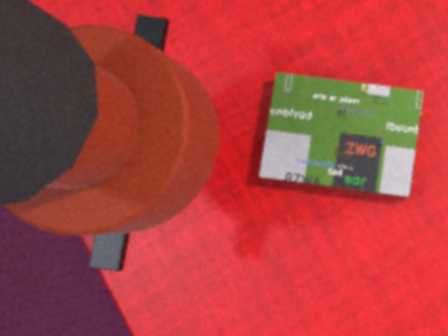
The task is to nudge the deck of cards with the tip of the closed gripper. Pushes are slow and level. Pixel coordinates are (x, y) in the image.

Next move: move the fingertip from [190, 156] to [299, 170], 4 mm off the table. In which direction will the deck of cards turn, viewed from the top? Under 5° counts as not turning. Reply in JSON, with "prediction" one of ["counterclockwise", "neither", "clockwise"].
{"prediction": "counterclockwise"}
